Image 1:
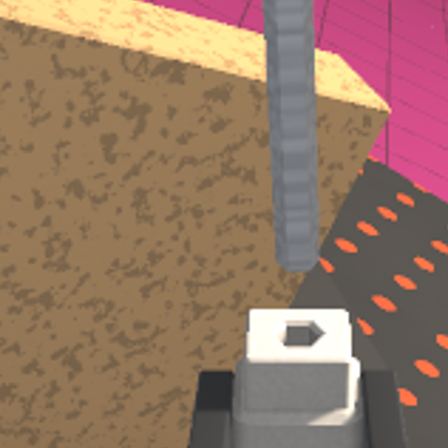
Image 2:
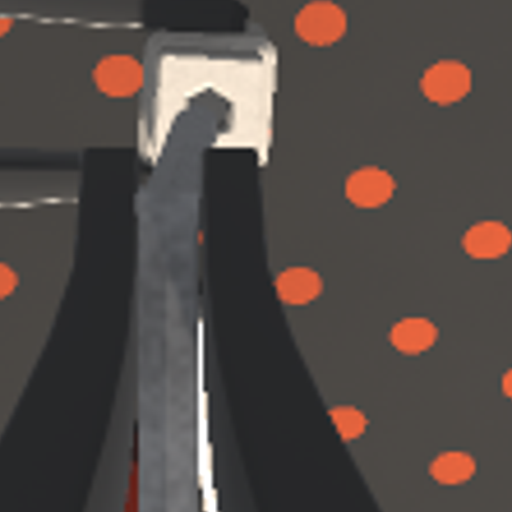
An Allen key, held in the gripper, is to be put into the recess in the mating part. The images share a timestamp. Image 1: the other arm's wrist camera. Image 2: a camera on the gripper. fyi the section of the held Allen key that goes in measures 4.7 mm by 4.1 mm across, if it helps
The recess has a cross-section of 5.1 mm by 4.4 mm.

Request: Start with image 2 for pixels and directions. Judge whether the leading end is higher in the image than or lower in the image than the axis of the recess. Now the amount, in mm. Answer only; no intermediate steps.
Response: 0 mm

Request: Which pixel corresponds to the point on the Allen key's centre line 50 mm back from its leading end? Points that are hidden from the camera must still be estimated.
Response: [173, 204]

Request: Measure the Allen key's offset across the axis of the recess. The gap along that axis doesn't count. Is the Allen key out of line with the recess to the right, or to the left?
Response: left

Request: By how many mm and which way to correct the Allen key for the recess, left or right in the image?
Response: 1 mm right

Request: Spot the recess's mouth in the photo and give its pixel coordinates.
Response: [207, 112]

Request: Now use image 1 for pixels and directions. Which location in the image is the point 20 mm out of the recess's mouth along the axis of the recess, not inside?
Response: [297, 168]

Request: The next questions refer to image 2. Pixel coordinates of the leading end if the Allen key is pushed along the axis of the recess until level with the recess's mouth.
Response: [194, 111]

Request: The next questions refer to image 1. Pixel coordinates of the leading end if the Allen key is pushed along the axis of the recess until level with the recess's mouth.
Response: [297, 339]

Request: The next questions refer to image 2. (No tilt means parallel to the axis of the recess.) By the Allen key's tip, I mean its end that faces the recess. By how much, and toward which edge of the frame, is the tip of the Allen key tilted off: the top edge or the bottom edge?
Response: 2.1° toward the bottom edge

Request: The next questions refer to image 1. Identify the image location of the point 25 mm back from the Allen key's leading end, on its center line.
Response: [289, 35]

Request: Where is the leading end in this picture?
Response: [297, 262]

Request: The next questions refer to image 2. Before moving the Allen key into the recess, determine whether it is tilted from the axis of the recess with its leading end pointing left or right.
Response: Right

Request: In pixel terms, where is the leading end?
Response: [195, 125]

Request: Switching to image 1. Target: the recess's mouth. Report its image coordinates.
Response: [297, 333]

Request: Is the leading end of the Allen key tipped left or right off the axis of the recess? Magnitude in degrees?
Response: Right, 1.9 degrees

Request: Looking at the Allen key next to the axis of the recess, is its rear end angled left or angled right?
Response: Left

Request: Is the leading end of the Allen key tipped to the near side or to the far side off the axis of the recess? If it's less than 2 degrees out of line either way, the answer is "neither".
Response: Far side

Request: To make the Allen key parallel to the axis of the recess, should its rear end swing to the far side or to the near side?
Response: Far side
